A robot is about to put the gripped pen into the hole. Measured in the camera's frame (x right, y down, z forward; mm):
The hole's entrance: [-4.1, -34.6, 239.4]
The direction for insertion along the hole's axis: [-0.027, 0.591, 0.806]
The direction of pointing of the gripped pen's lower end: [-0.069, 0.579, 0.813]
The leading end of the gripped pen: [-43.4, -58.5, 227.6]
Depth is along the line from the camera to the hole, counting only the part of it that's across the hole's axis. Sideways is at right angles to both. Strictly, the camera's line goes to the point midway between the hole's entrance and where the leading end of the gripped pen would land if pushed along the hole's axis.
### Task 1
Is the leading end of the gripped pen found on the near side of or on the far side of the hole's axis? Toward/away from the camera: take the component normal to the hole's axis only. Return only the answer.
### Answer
far side
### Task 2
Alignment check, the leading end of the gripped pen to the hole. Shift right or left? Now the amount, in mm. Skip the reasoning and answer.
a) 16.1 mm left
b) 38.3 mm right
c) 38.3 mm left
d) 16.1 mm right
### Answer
b
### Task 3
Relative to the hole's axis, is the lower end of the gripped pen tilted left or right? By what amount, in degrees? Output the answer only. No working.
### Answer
2 degrees left
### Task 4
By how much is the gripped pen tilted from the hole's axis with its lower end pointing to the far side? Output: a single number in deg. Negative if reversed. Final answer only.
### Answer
1
